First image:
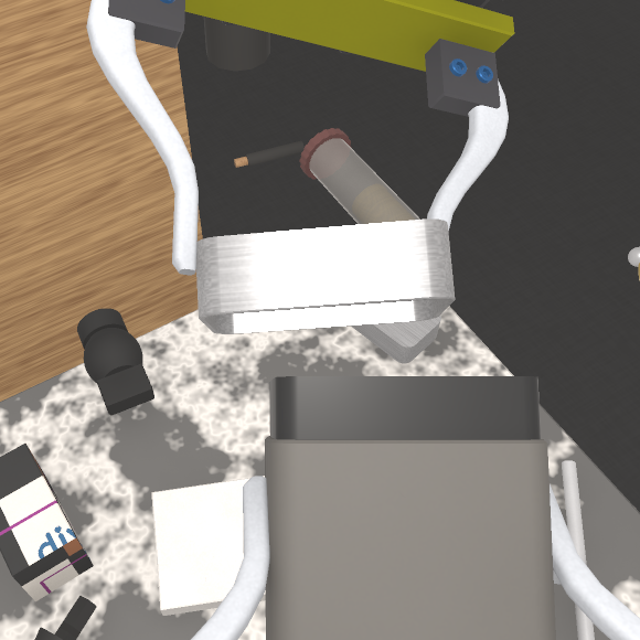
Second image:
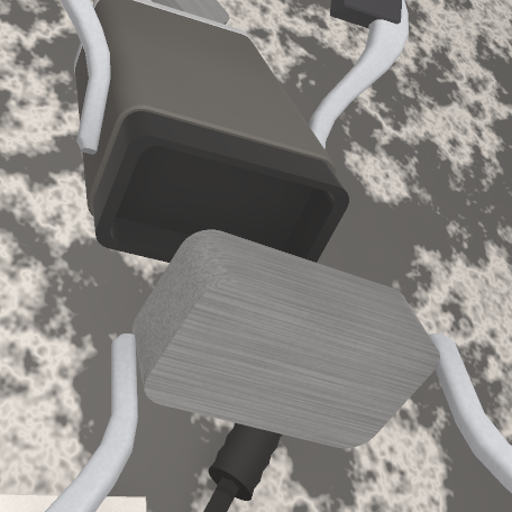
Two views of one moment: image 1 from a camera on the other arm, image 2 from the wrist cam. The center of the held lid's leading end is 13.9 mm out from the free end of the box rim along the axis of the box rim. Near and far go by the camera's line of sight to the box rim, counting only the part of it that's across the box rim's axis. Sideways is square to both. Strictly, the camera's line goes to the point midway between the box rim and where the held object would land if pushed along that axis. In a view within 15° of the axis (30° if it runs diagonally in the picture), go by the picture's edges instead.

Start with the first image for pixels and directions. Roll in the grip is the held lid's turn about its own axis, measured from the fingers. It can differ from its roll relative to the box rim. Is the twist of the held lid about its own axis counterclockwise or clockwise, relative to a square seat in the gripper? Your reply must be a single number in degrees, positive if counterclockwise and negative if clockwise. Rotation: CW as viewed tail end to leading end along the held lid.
-26

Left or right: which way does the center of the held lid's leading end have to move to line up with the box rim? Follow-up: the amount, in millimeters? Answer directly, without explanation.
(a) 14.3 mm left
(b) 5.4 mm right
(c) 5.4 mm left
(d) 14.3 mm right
d

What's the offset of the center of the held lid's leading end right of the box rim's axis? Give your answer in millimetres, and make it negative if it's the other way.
-14.3

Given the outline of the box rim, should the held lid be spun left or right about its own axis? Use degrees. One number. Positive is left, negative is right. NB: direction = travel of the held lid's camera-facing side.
-6

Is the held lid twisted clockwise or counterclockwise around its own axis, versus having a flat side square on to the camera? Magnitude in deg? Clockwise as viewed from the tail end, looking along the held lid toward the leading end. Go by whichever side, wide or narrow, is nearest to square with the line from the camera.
counterclockwise, 1 degree

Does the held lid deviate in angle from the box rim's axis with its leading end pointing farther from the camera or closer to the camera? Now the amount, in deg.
closer, 2 degrees

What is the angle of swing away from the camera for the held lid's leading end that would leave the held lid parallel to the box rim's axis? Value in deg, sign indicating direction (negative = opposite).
2

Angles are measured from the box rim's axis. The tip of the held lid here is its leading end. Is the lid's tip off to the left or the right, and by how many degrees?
The right, 3°

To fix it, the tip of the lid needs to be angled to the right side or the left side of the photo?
It needs to be angled to the left side.

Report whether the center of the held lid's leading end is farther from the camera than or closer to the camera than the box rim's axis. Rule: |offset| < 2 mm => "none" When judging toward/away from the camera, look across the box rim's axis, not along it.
farther

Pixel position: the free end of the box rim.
(394, 379)

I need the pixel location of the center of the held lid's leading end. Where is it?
(324, 318)

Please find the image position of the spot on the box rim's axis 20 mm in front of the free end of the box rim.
(392, 281)

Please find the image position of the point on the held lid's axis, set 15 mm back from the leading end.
(319, 250)

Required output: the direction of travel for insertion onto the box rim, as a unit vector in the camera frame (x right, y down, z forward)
[0.00, 0.99, -0.11]

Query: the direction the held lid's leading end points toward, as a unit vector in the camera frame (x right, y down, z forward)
[0.05, 0.99, -0.14]

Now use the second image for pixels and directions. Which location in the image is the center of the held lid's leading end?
(270, 315)

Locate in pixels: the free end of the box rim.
(222, 218)

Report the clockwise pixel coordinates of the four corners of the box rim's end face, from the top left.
(133, 130), (356, 191), (299, 293), (90, 244)

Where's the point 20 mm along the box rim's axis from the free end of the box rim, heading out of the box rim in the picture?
(243, 275)

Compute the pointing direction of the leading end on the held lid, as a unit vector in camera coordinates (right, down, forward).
[-0.11, -0.54, 0.83]

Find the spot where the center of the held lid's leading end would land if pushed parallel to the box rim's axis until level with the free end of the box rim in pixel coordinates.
(254, 274)

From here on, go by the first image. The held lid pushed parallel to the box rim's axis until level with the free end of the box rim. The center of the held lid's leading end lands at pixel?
(325, 382)
